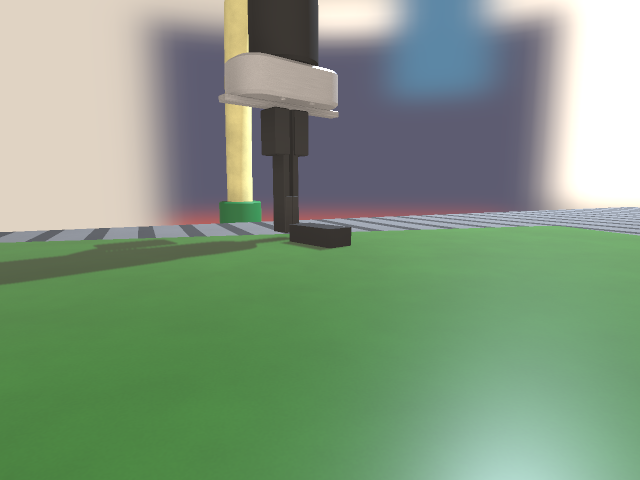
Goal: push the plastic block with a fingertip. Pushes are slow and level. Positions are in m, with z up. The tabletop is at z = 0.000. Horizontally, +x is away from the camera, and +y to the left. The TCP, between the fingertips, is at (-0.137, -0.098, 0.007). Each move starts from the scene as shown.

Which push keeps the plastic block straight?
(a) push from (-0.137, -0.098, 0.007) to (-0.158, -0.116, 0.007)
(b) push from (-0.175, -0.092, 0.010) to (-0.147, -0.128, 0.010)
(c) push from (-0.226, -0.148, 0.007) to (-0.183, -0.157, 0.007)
(a)

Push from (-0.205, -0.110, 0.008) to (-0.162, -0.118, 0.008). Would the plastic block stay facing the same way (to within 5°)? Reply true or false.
false

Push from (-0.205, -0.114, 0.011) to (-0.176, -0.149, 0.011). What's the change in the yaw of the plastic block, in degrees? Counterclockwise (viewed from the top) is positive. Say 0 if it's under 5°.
33

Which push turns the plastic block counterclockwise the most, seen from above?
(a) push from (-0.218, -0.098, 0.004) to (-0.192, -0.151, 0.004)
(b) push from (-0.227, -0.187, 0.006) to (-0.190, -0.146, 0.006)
(a)

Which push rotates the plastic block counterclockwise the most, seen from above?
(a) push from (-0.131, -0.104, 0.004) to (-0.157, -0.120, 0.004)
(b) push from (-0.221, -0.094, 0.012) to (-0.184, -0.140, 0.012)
(b)

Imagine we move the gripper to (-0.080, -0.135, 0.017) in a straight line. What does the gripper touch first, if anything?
Nothing
